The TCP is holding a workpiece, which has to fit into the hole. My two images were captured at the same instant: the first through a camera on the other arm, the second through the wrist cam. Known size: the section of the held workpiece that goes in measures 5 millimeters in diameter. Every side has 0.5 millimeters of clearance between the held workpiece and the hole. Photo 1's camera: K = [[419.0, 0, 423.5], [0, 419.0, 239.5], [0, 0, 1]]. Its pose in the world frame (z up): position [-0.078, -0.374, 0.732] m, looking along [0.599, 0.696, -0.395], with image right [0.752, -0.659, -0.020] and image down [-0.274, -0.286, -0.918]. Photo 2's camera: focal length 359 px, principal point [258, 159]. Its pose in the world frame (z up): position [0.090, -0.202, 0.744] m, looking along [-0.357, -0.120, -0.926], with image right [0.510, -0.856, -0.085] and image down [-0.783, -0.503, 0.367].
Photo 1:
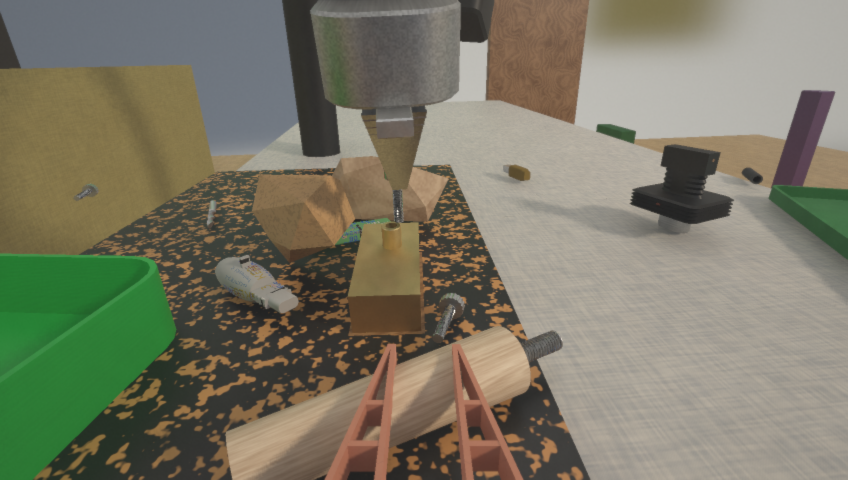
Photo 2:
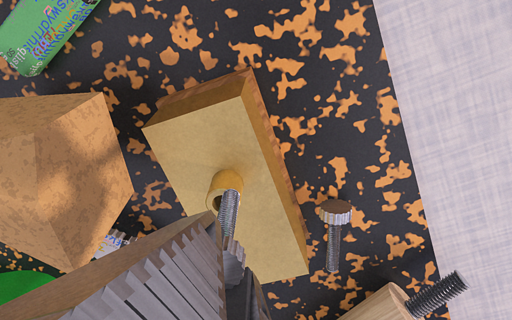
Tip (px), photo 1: [398, 220]
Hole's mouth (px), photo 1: [391, 225]
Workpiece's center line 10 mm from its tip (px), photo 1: [397, 203]
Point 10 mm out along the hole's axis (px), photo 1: [390, 207]
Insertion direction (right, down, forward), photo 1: [0.02, 0.87, 0.49]
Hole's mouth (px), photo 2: [222, 204]
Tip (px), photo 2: [231, 195]
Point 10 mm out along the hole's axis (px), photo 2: [217, 225]
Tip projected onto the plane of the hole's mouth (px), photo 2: [232, 193]
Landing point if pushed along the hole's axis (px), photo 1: [399, 223]
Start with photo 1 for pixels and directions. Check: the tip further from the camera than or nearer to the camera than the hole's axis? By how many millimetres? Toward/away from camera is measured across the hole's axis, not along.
2 mm further
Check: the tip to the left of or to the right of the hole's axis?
Right
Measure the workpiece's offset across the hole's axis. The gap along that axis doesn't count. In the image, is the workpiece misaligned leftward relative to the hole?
No
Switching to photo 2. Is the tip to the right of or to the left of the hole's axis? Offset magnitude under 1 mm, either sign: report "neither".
Right
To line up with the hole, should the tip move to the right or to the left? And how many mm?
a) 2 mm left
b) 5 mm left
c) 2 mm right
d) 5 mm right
a
